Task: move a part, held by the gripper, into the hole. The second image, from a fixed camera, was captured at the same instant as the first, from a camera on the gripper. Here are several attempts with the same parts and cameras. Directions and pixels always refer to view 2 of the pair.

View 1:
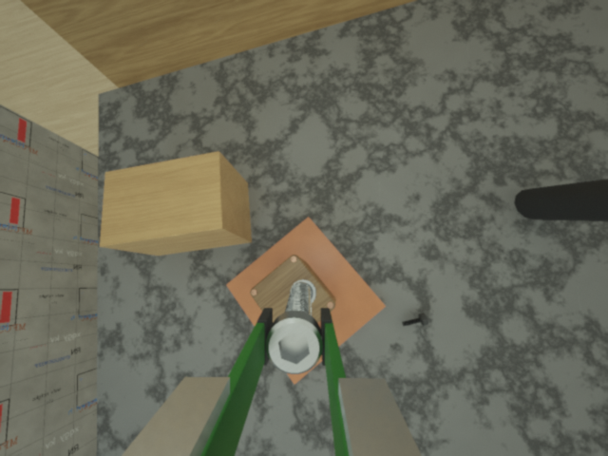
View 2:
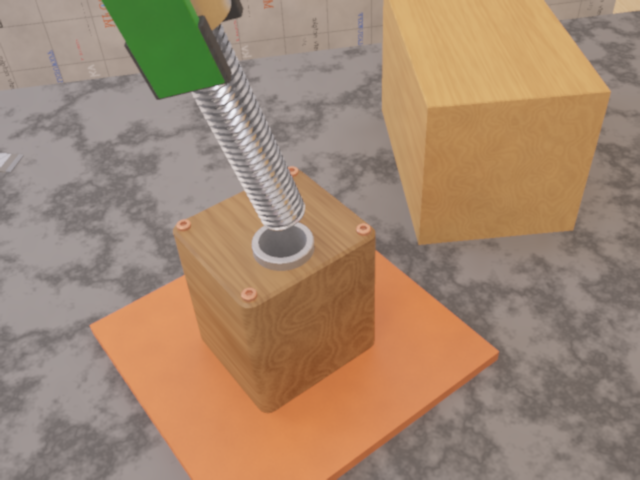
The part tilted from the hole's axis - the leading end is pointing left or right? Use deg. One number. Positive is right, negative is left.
15
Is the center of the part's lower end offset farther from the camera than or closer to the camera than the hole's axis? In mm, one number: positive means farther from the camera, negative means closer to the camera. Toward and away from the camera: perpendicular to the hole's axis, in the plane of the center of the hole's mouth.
0
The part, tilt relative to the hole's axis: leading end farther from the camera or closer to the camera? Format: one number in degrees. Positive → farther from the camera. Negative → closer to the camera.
4
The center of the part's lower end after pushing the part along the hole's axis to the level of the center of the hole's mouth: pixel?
(286, 240)

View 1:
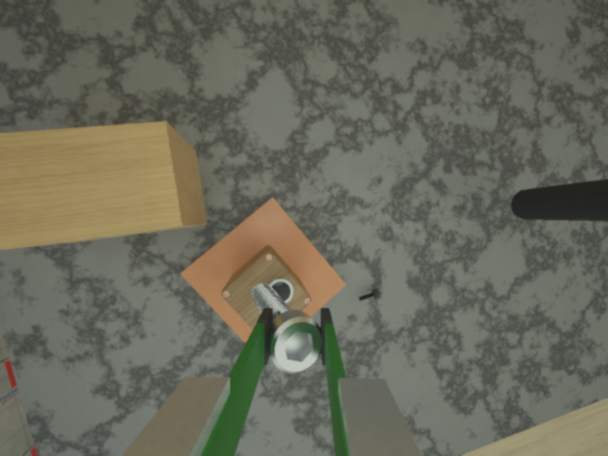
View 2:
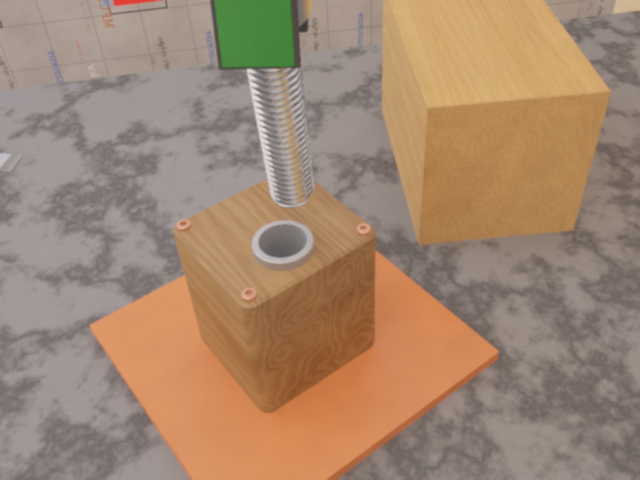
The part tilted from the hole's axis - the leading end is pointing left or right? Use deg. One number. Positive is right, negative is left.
2
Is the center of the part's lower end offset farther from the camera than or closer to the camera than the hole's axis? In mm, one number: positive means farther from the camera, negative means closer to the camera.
18
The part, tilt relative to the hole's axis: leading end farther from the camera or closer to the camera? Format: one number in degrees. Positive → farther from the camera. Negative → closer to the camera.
11
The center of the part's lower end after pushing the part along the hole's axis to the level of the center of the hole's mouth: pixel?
(294, 212)

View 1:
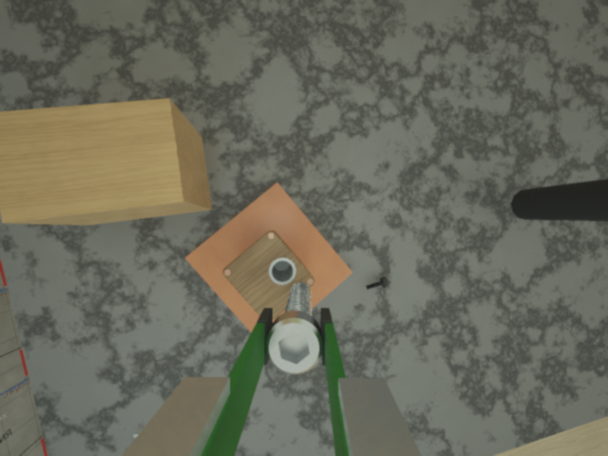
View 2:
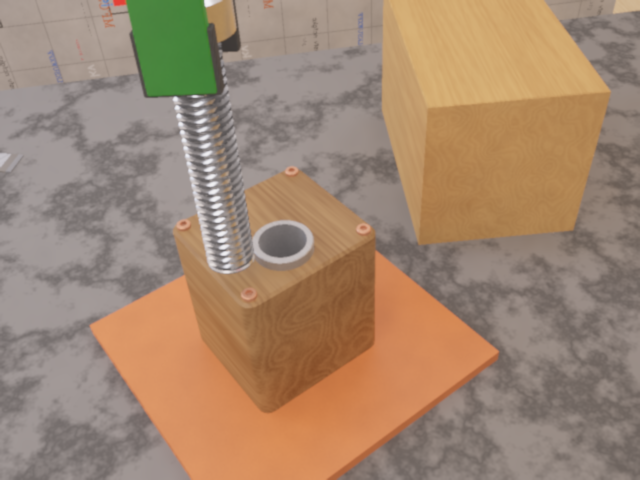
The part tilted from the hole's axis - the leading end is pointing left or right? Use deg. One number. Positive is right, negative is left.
0
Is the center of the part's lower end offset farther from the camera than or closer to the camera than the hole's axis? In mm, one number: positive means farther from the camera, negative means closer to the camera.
-13
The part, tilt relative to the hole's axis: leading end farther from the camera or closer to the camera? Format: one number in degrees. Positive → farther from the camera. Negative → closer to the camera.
-7
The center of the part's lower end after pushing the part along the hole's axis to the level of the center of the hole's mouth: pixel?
(233, 269)

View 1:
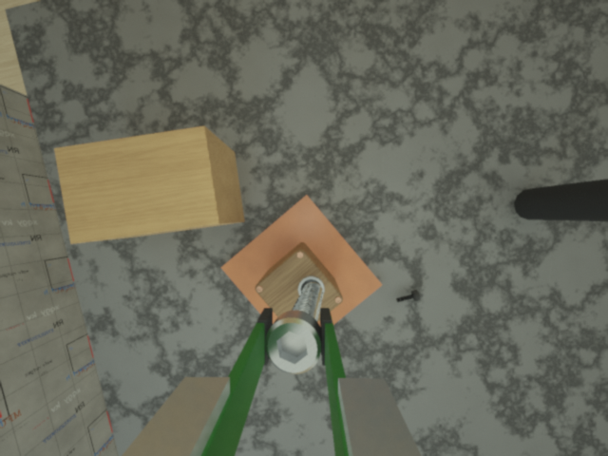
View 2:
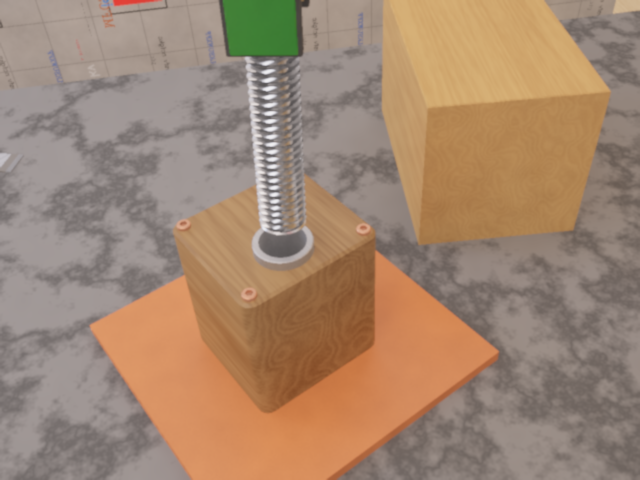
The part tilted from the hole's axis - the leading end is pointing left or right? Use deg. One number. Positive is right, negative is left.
-2
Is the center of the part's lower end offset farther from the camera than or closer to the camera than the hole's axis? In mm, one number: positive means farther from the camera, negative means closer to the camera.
-2
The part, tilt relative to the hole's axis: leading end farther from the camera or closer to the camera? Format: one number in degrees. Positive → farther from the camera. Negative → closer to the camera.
-7
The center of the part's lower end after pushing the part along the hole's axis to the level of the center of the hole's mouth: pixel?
(285, 243)
